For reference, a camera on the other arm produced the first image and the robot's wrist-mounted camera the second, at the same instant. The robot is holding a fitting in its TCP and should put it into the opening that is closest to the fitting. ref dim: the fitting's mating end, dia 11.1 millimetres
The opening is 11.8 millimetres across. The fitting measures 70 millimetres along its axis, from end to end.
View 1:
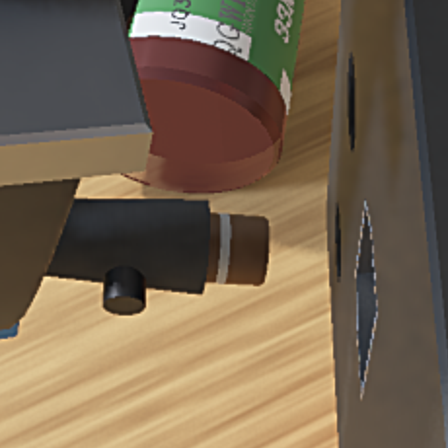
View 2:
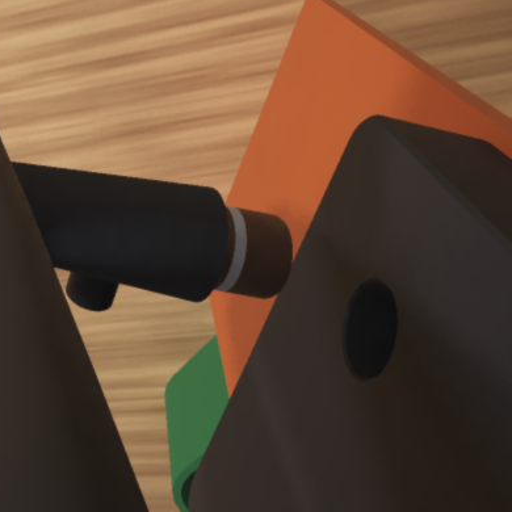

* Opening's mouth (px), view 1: [338, 242]
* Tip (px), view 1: [264, 251]
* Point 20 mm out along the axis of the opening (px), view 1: [207, 245]
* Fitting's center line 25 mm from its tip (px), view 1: [105, 241]
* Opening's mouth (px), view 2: [367, 328]
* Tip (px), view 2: [270, 256]
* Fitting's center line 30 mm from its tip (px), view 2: [49, 215]
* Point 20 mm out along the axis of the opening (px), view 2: [204, 284]
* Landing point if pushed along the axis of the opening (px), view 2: [357, 279]
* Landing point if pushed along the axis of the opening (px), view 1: [335, 249]
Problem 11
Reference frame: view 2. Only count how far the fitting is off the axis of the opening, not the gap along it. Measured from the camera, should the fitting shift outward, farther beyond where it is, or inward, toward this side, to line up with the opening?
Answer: Inward
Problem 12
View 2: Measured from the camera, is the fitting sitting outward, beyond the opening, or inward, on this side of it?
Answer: Outward
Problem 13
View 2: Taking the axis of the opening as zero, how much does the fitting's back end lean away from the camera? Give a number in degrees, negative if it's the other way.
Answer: -8.8
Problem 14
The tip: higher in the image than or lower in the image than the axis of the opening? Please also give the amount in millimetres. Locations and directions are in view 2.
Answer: Higher, 5.5 mm
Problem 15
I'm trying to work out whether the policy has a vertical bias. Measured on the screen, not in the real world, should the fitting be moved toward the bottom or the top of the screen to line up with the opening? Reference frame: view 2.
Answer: Bottom
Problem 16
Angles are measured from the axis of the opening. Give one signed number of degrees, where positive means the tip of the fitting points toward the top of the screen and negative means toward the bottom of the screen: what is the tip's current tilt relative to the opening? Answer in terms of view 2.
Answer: 4.3
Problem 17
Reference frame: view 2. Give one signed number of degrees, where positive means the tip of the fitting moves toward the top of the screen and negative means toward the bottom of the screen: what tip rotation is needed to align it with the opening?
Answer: -4.3
